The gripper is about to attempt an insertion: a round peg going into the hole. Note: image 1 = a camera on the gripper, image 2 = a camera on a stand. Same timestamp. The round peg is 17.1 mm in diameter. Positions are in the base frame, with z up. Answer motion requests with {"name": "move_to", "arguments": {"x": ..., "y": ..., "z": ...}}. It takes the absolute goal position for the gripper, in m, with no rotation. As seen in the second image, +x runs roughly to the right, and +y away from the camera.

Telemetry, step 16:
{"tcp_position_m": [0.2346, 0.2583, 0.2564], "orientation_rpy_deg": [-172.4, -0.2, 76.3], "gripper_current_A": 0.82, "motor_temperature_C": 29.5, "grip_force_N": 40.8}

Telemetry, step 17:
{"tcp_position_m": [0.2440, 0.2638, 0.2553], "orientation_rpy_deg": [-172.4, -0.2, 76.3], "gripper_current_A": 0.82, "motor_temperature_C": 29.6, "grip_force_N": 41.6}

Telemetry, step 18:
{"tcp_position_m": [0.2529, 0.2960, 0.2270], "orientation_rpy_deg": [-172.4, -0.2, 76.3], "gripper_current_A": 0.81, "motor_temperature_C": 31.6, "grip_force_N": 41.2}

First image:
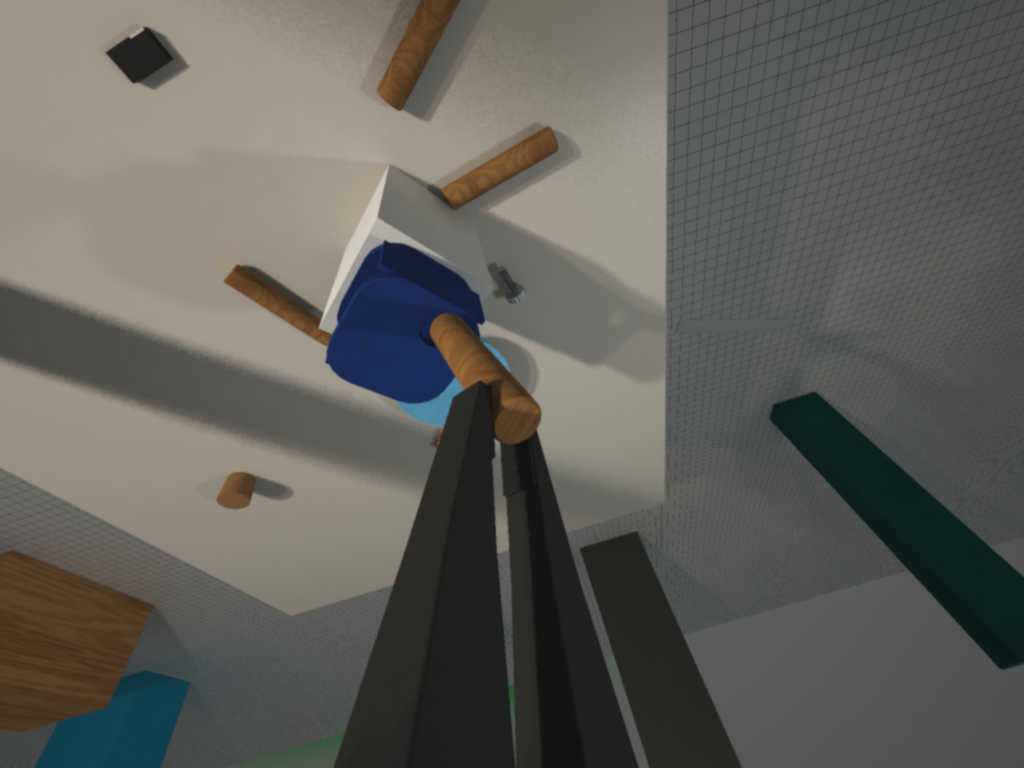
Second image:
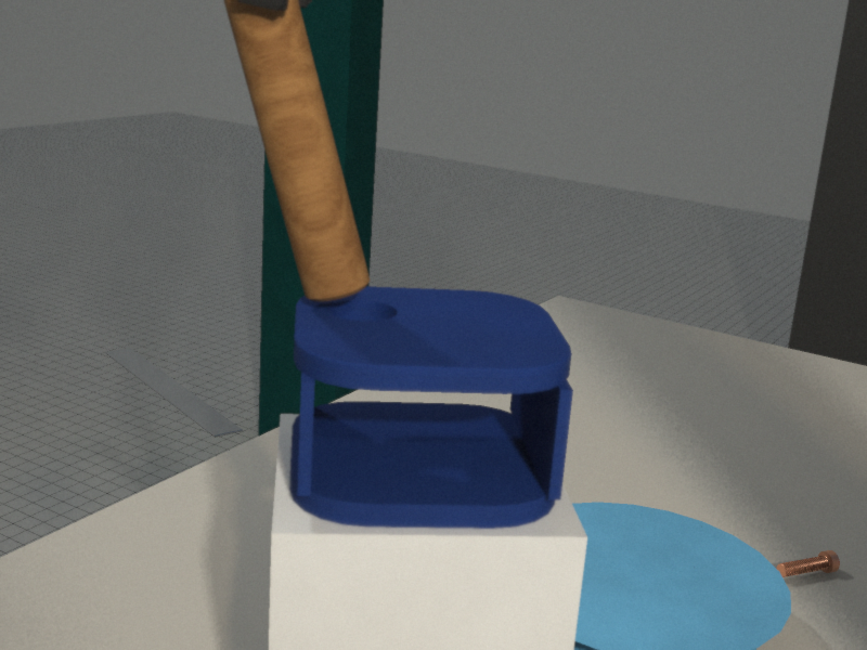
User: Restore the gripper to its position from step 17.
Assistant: {"name": "move_to", "arguments": {"x": 0.2440, "y": 0.2638, "z": 0.2553}}
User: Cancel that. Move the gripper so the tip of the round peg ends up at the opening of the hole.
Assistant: {"name": "move_to", "arguments": {"x": 0.2592, "y": 0.2946, "z": 0.2226}}
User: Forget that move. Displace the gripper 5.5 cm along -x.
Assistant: {"name": "move_to", "arguments": {"x": 0.1979, "y": 0.2960, "z": 0.2270}}
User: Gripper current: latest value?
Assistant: 0.81 A
